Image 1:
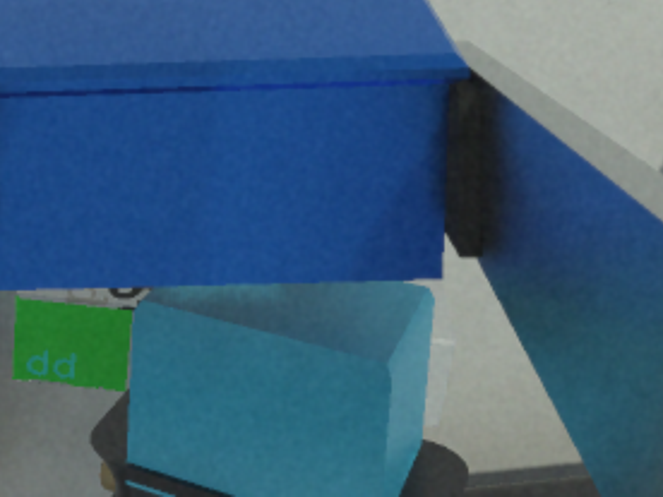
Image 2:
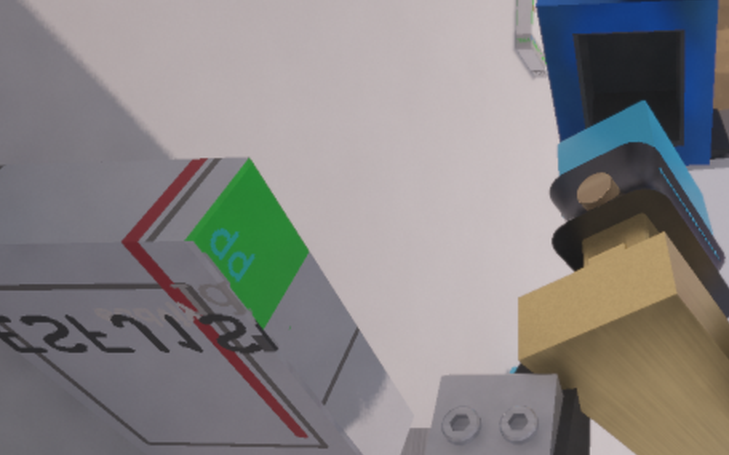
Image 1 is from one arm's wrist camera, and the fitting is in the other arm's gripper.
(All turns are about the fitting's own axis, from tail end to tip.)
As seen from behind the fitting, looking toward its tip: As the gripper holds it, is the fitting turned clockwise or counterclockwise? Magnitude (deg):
counterclockwise, 25.0°

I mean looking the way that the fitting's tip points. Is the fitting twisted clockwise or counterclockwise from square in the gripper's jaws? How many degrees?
counterclockwise, 25.0°

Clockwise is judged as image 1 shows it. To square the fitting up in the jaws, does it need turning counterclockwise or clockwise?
counterclockwise
